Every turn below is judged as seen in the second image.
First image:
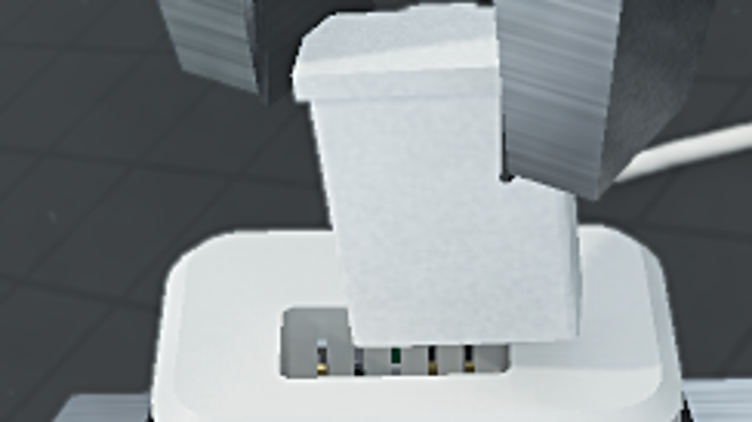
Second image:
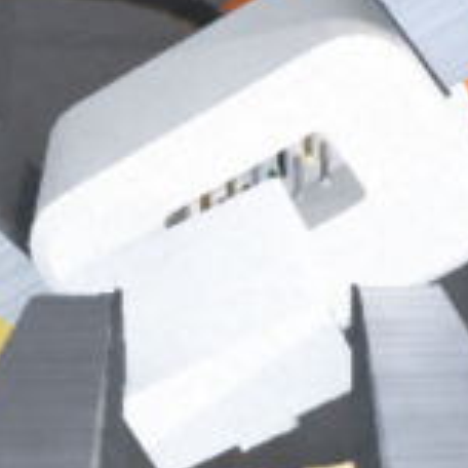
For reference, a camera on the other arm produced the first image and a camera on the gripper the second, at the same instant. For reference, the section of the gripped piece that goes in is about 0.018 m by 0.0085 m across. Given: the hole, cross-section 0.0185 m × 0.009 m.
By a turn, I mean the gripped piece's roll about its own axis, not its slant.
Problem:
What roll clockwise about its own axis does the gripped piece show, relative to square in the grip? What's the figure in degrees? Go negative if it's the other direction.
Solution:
-25
